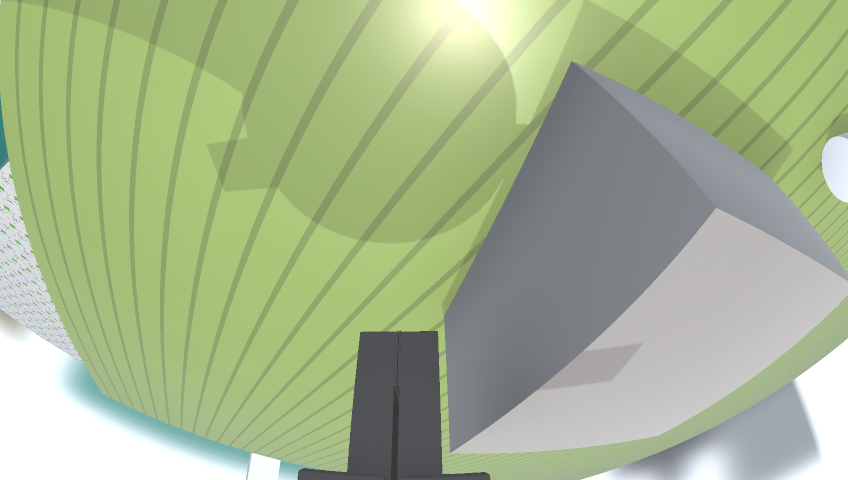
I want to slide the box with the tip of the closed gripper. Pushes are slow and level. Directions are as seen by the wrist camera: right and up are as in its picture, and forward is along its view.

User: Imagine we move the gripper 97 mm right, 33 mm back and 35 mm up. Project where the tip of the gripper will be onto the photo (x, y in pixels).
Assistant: (720, 242)

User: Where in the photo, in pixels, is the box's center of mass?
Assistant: (645, 310)

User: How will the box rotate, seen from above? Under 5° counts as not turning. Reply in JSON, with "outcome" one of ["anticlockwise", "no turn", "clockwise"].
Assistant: {"outcome": "clockwise"}

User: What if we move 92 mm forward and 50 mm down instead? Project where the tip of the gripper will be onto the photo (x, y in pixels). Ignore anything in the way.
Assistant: (411, 382)

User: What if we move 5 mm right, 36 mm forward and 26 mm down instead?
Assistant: (419, 379)

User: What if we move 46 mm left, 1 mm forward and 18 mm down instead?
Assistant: (278, 388)

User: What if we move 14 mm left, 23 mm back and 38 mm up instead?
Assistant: (343, 232)

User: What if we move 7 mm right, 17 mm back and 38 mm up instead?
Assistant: (422, 234)

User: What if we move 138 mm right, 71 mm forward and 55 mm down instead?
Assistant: (633, 385)

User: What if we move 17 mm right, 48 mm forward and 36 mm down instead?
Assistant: (443, 389)

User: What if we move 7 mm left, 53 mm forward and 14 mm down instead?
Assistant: (394, 345)
